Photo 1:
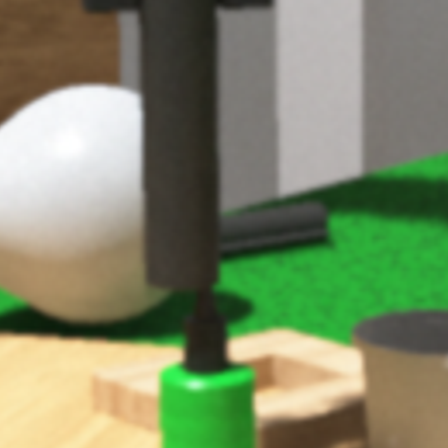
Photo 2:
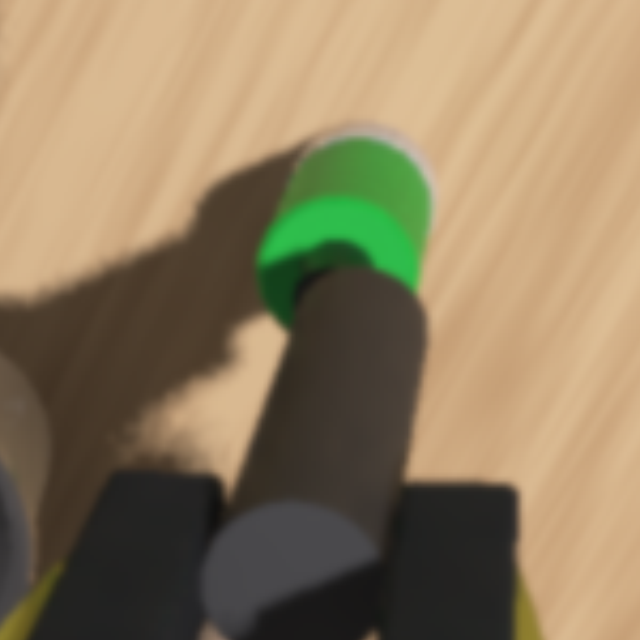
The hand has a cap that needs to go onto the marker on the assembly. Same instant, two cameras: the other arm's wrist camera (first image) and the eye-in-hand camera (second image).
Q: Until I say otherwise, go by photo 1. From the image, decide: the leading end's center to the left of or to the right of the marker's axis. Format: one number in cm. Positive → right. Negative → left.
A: -0.35
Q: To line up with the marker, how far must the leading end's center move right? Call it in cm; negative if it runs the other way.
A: 0.35
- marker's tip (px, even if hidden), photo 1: [205, 282]
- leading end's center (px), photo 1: [182, 282]
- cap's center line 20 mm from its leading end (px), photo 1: [180, 154]
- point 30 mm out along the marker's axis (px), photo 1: [202, 90]
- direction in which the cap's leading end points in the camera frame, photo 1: [0.01, 0.95, 0.30]
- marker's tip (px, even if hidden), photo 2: [323, 321]
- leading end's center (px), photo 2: [361, 330]
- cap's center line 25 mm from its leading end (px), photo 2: [335, 429]
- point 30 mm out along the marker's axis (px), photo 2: [284, 442]
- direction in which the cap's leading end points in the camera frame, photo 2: [0.02, -0.26, 0.97]
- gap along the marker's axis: 0.02 cm
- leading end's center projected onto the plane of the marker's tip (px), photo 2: [362, 329]
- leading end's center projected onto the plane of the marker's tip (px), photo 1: [182, 283]
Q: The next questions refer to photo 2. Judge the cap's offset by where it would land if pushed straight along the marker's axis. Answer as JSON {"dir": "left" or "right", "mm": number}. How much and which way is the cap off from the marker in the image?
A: {"dir": "right", "mm": 3.5}
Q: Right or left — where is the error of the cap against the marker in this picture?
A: Right
